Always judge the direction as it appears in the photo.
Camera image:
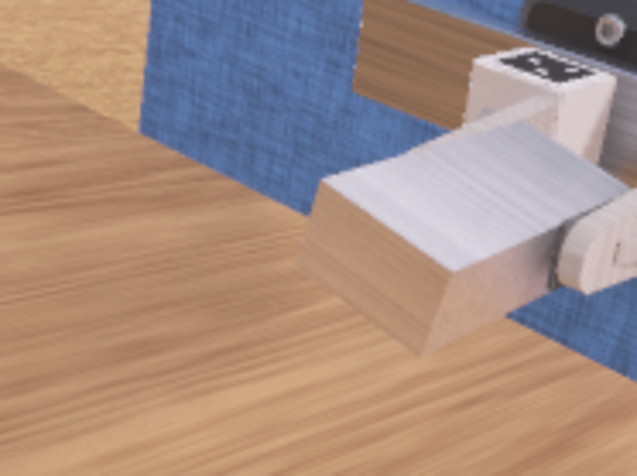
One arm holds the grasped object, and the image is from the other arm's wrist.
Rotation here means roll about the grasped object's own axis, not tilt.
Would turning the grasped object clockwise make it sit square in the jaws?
No
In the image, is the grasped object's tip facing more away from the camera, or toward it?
Toward
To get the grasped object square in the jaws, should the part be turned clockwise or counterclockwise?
Counterclockwise
